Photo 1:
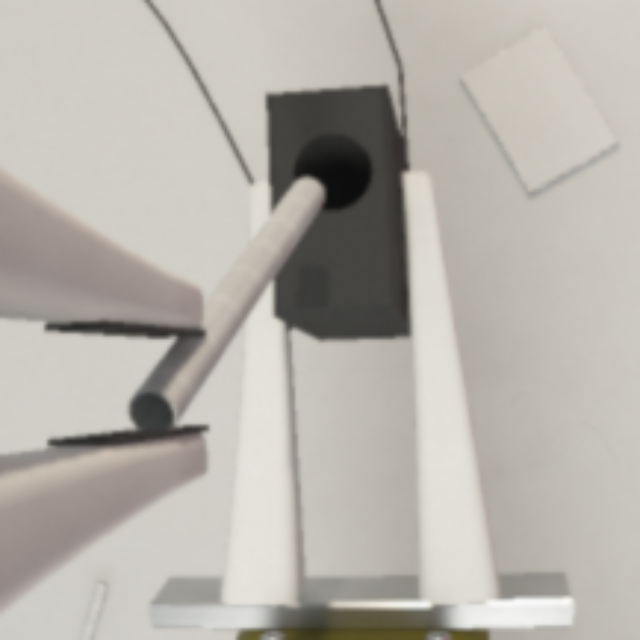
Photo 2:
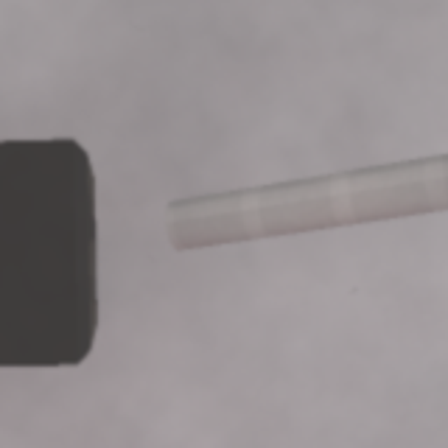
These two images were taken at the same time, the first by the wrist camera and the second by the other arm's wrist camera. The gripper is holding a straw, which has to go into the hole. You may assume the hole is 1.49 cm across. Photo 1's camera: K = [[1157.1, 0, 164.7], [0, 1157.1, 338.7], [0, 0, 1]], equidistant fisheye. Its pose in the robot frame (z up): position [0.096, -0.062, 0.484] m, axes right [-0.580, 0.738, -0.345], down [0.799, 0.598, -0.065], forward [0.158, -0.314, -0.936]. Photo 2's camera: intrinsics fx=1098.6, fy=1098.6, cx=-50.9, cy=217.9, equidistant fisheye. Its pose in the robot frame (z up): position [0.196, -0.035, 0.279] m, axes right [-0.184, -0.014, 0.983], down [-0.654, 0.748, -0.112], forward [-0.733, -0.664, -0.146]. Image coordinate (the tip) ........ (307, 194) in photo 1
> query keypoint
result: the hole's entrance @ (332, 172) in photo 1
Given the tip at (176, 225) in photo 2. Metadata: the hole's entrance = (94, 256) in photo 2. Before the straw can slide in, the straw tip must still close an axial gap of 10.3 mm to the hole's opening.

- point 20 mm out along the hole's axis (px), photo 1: (318, 147)
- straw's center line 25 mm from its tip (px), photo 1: (274, 242)
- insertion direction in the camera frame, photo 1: [0.26, 0.07, 0.96]
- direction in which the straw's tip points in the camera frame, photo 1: [0.32, -0.41, 0.85]
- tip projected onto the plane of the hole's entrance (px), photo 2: (93, 227)
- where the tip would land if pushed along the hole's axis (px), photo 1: (315, 205)
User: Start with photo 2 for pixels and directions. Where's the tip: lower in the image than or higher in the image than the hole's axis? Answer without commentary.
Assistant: higher
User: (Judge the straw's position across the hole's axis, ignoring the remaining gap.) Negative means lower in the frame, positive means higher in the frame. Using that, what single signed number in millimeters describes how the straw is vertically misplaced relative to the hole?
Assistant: +3.6 mm
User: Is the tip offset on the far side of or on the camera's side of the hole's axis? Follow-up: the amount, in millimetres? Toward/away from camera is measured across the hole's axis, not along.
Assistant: 6.1 mm to the camera's side
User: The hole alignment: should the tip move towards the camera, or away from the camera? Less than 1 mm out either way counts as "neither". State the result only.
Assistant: away
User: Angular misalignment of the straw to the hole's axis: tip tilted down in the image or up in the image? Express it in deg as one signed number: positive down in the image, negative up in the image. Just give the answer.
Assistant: 7
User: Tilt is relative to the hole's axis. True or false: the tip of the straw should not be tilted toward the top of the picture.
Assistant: False
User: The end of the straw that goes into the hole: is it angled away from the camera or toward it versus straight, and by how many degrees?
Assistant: Away from the camera, 28°
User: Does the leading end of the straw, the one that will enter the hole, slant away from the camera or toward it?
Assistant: away
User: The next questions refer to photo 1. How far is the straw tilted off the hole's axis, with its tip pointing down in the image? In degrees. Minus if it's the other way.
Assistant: -28
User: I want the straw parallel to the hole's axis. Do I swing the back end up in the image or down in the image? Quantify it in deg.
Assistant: 28 deg up
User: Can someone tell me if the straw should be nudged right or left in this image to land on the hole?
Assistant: It should be nudged right.
